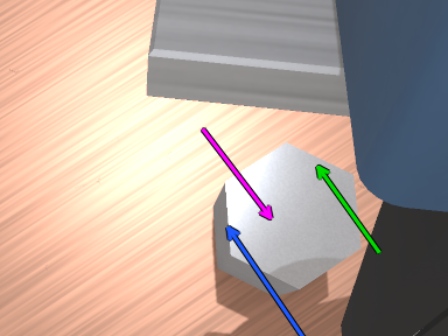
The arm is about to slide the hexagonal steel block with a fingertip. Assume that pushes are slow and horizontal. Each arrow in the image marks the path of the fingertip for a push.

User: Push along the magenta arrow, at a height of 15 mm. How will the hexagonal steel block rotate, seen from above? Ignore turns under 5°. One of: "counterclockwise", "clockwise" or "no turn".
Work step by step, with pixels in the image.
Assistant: The push goes from [203, 129] to [270, 217].
In the image, it goes mostly down.
The center of mass is at [280, 225].
The push's line passes through the center of mass.
Pushing down, through the center of mass, slides it with almost no turn.
Answer: no turn
